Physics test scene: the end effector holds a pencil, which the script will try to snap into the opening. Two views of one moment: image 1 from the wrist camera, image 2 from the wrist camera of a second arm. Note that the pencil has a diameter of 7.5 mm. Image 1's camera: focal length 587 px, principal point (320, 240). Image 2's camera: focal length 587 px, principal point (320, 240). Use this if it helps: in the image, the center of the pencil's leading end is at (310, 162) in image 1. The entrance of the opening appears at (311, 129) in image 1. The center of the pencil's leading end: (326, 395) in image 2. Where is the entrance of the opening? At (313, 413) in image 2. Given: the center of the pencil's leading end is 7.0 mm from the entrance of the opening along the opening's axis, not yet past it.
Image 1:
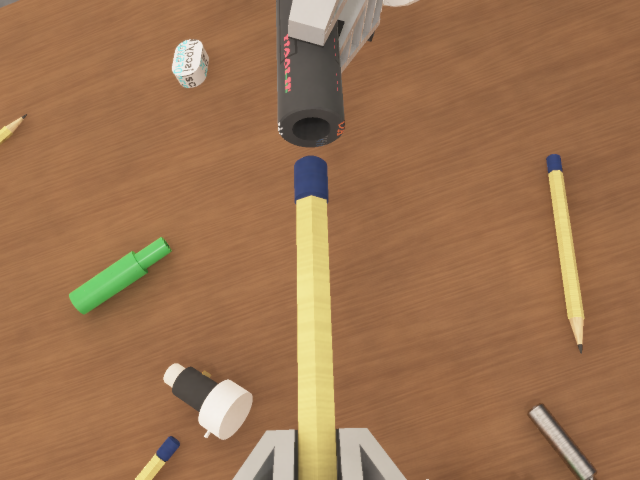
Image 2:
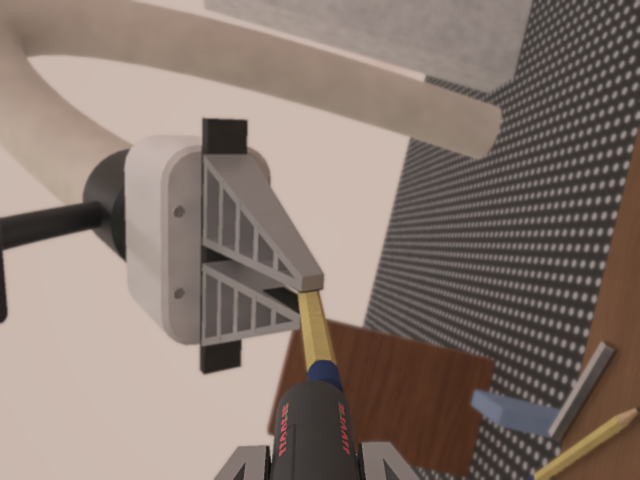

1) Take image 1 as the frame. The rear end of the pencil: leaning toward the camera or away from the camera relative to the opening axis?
Toward
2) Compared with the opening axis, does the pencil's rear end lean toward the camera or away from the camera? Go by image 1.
Toward
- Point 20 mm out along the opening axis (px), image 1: (315, 206)
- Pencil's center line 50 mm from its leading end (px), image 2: (312, 314)
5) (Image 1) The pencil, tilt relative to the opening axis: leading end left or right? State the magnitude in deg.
Right, 1°
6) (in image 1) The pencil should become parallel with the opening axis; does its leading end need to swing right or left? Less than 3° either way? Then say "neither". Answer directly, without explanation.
neither
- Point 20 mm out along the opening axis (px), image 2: (312, 371)
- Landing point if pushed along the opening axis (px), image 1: (309, 137)
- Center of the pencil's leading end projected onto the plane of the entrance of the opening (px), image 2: (328, 411)
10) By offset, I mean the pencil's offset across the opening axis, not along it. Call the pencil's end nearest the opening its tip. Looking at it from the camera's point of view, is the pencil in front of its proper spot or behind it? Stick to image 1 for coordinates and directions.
behind
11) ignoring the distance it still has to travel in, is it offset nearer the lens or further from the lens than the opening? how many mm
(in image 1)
further from the lens, 3.0 mm
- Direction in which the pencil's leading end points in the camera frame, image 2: [0.08, 0.24, -0.97]
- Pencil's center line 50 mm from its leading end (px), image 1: (315, 381)
